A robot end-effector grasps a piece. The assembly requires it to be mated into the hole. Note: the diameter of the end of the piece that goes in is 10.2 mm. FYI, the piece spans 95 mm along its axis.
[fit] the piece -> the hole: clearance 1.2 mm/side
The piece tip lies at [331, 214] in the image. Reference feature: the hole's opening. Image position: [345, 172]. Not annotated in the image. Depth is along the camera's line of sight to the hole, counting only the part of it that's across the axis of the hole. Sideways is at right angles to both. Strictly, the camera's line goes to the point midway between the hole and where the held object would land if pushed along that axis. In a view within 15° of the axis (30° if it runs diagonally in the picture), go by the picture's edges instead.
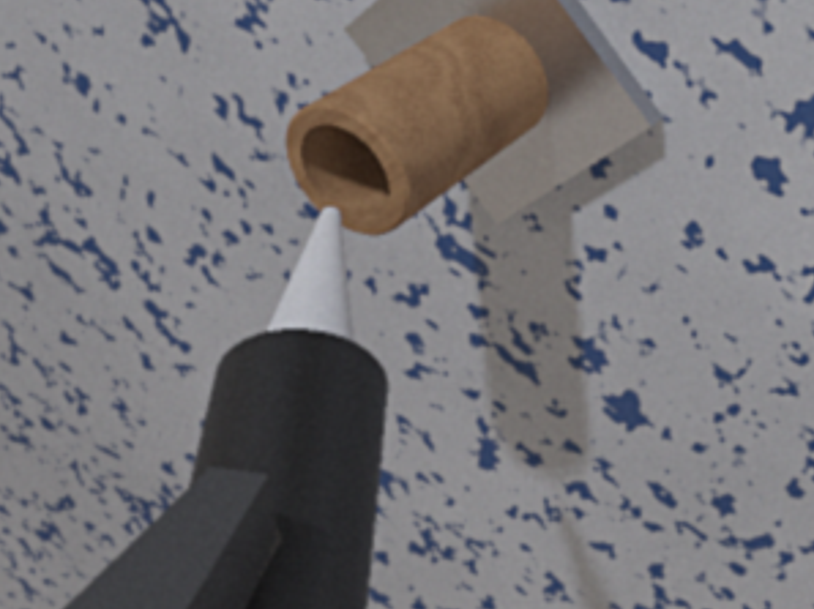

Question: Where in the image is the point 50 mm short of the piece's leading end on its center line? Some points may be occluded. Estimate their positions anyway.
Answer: [272, 577]

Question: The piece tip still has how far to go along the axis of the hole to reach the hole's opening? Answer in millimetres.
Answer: 6 mm

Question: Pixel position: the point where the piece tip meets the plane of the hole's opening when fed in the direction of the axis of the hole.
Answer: [365, 191]

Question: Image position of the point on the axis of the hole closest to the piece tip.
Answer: [310, 195]

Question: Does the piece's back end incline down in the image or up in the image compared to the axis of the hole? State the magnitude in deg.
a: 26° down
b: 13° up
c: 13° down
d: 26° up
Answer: a

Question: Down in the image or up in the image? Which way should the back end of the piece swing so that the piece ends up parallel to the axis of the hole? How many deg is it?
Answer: up, 26°

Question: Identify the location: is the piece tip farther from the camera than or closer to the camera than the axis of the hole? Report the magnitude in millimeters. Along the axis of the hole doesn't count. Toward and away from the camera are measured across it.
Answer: closer, 1 mm

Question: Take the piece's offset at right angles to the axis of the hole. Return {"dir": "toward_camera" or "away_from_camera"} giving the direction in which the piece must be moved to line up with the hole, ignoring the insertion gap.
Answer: {"dir": "away_from_camera"}

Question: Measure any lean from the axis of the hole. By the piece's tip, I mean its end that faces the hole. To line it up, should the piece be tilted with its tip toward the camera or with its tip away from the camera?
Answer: Tilt it 21° with its tip toward the camera.

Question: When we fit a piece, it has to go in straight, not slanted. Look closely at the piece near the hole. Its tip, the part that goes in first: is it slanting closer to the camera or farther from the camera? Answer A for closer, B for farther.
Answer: B

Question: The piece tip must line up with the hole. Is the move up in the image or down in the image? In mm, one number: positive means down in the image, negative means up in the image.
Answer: -3

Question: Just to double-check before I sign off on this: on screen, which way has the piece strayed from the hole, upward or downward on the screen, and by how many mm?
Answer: Downward, 3 mm
